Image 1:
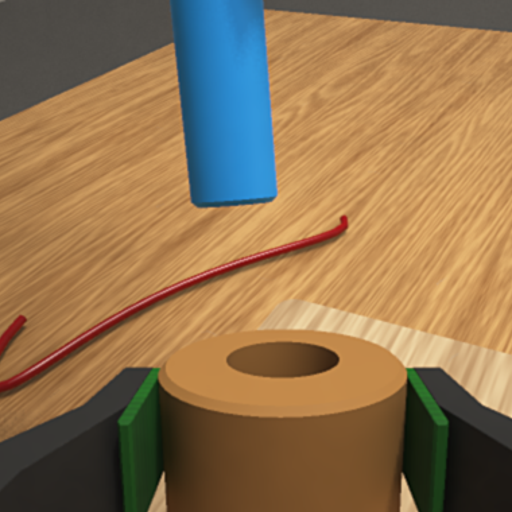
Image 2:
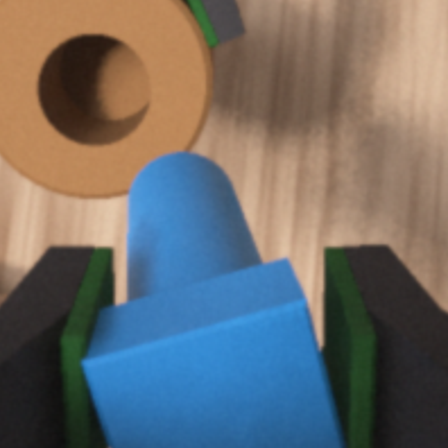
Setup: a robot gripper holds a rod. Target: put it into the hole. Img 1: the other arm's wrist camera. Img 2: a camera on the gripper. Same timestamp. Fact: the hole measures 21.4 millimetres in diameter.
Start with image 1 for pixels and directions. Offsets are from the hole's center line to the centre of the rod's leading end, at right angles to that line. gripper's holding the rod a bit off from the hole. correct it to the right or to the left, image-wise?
to the right

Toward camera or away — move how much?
21.0 mm toward the camera.

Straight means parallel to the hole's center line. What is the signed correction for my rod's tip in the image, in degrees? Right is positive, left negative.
-4°

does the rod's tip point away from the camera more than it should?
no

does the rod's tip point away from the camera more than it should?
no
